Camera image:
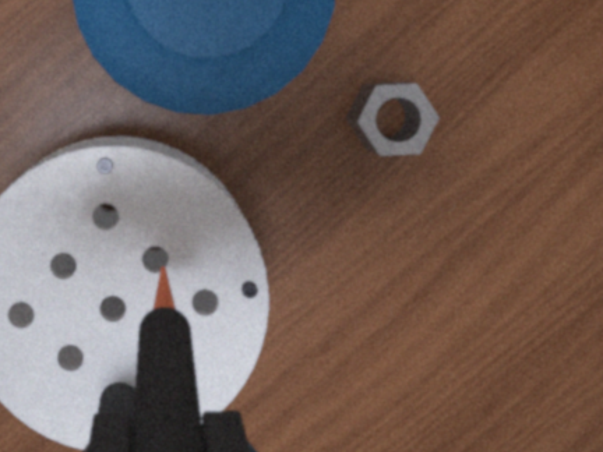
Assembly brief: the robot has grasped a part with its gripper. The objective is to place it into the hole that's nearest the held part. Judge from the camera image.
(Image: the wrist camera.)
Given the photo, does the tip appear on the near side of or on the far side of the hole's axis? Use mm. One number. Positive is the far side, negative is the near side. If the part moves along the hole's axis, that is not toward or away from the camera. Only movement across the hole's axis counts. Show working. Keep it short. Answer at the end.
Tip at (163, 268), hole at (155, 259)
Gap along the axis ≈ 2.3 mm
Pushed straight in, it lands at (163, 266)
Its miss has a component of 7.3 px to the far side
Scale that way ≈ 2.45 px/mm
Offset = 7.3 / 2.45 = 3.0 mm
Final answer: +3.0
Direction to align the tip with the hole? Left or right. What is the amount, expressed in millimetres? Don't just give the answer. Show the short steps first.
Tip at (163, 268), hole at (155, 259)
Gap along the axis ≈ 2.3 mm
Pushed straight in, it lands at (163, 266)
Its miss has a component of 7.7 px right
Scale that way ≈ 2.45 px/mm
Offset = 7.7 / 2.45 = 3.1 mm
Final answer: Left, 3.1 mm
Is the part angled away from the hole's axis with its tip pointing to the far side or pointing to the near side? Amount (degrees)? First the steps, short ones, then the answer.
If it were straight, the part would be seen about 21° from end-on
It's seen about 24° from end-on
Its back end leans 24 - 21 = 3° to the far side, so its tip points to the near side
Final answer: Near side, 3 degrees
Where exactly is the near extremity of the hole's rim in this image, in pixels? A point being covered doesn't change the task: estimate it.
(155, 246)
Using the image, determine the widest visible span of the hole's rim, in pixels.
27 px
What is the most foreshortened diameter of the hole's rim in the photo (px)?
27 px
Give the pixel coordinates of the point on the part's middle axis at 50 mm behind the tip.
(165, 336)
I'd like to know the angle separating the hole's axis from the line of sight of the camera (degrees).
20 degrees
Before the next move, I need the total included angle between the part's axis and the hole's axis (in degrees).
3 degrees
